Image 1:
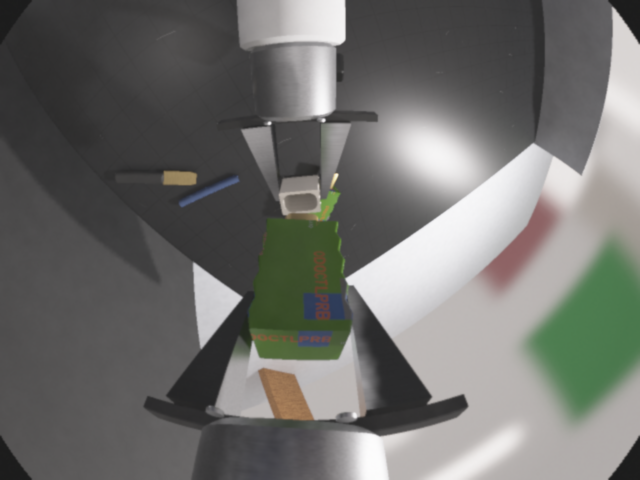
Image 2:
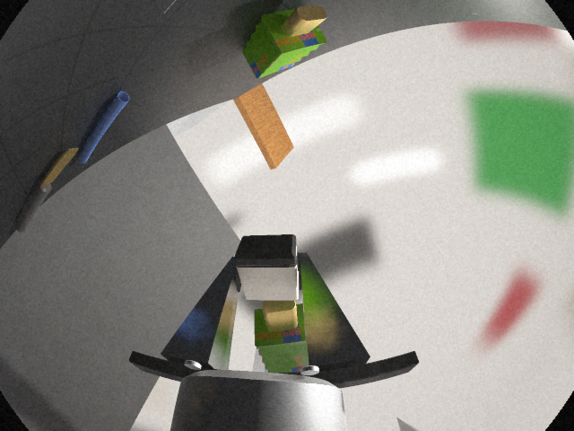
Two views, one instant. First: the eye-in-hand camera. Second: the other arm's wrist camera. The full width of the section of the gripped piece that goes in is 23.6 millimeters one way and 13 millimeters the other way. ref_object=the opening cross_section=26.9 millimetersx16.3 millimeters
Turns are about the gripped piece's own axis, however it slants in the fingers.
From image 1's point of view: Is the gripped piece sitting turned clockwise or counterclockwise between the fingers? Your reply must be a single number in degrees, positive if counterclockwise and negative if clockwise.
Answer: -9
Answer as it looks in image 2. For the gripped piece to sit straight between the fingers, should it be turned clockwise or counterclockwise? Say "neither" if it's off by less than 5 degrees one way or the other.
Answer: Clockwise
